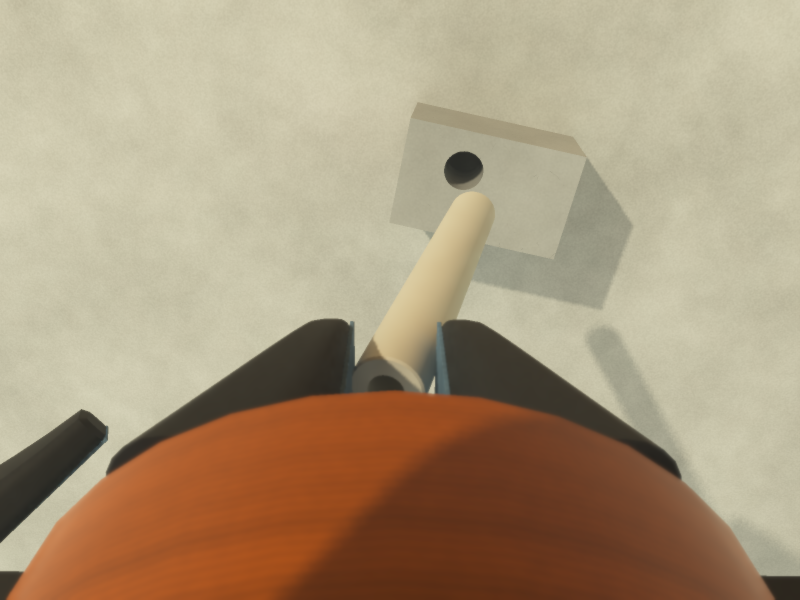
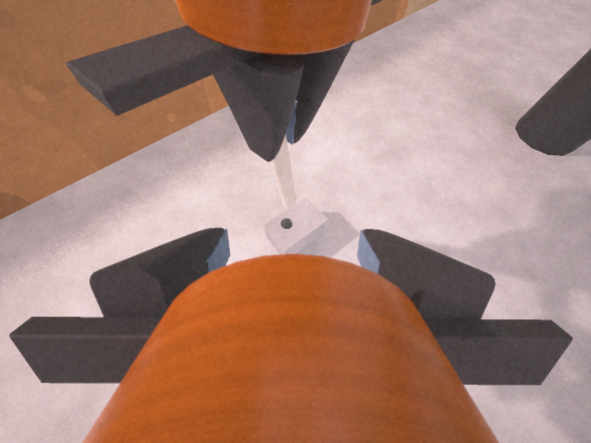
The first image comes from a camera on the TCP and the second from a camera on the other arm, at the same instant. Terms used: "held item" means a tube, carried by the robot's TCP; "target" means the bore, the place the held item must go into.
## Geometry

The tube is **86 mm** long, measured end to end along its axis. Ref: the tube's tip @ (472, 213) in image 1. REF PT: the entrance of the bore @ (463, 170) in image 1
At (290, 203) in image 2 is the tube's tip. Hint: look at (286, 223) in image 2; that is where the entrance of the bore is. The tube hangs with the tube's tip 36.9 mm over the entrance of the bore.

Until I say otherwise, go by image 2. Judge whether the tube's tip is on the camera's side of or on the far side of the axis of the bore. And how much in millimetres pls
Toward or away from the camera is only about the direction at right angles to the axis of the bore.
Far side, 1 mm
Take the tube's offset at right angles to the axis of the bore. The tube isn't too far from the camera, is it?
Yes, it is.
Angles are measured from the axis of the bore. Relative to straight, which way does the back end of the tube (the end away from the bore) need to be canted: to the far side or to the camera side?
Far side
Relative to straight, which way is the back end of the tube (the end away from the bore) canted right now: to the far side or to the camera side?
Camera side
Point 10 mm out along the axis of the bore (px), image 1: (463, 179)
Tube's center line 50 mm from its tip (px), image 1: (434, 291)
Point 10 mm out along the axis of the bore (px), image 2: (286, 218)
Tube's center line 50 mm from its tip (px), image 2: (282, 171)
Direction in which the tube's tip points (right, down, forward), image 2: [0.07, 0.34, 0.94]
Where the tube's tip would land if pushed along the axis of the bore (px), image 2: (290, 222)
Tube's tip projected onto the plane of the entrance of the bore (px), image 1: (472, 177)
